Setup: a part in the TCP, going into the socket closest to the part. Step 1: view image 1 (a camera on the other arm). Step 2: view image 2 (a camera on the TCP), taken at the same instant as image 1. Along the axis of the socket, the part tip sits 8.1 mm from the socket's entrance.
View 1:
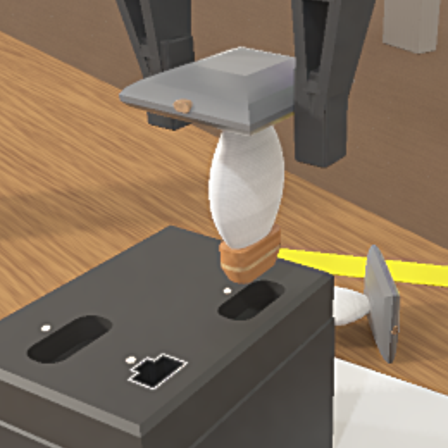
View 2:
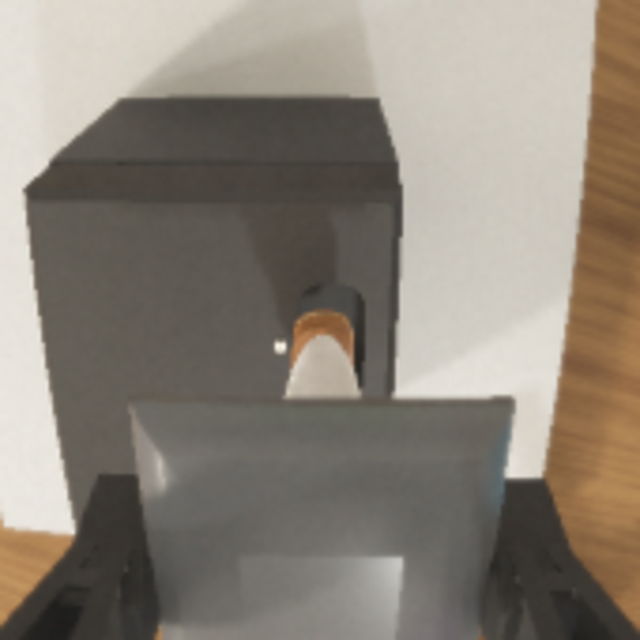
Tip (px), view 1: x=252, y=270
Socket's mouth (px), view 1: x=252, y=299
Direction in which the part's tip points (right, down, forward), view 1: [-0.06, 0.84, 0.54]
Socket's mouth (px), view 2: x=330, y=346
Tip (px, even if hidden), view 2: x=323, y=356
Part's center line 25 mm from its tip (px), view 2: x=322, y=443
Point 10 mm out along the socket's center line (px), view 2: x=331, y=375
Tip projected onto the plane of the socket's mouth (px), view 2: x=323, y=333
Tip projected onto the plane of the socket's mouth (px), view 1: x=253, y=294

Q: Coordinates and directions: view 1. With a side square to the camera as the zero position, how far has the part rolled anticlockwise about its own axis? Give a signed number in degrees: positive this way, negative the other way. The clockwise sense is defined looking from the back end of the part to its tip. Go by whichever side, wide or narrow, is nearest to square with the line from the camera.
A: -36

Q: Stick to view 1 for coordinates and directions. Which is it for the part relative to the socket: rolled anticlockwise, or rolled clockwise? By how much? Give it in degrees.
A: 0 degrees

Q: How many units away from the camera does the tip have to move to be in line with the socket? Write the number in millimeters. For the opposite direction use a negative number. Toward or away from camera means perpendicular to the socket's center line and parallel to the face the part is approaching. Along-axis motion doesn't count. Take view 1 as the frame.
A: -3

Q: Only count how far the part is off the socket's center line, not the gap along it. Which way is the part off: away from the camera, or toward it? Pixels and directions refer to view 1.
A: away

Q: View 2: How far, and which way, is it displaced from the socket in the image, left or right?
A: 1 mm left

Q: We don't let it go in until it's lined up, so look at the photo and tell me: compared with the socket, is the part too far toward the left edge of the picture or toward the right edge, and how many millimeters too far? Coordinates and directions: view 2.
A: Toward the left edge, 1 mm
